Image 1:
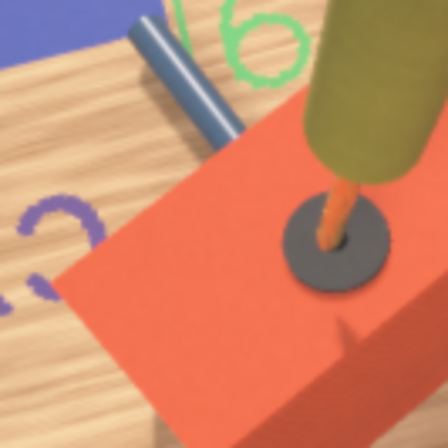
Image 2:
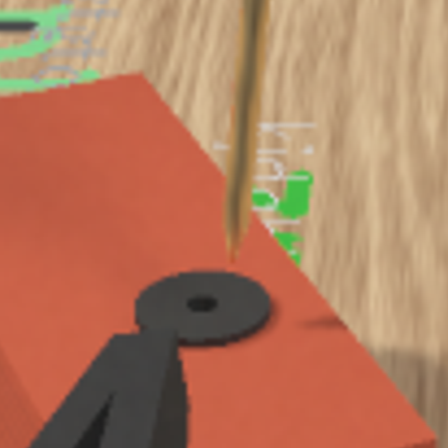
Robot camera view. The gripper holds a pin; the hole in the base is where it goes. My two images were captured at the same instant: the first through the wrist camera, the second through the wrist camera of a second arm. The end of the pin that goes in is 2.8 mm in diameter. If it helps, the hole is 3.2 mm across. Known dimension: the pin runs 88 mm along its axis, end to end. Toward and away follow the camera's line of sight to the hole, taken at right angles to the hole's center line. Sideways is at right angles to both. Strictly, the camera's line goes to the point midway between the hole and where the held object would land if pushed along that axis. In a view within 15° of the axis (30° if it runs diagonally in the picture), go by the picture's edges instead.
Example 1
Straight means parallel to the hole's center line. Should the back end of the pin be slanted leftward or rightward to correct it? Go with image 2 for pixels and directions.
It should be slanted leftward.
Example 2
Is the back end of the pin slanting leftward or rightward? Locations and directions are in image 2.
It slants rightward.
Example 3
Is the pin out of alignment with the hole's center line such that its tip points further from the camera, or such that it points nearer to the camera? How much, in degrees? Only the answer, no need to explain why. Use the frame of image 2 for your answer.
18 degrees nearer
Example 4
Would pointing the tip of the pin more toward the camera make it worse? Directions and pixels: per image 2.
Yes
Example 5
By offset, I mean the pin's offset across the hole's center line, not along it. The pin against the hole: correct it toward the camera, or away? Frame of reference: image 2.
away
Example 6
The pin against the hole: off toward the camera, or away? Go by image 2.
toward the camera
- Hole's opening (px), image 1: (335, 239)
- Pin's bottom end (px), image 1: (324, 249)
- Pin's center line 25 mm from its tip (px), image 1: (353, 164)
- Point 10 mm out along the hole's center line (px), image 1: (315, 206)
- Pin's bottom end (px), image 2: (231, 263)
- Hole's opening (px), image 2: (202, 303)
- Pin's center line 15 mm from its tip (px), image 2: (245, 108)
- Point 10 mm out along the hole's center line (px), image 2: (196, 213)
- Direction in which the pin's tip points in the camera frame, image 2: [-0.12, 0.96, 0.26]
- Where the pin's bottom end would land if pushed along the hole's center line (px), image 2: (234, 309)
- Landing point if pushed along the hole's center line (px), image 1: (334, 265)
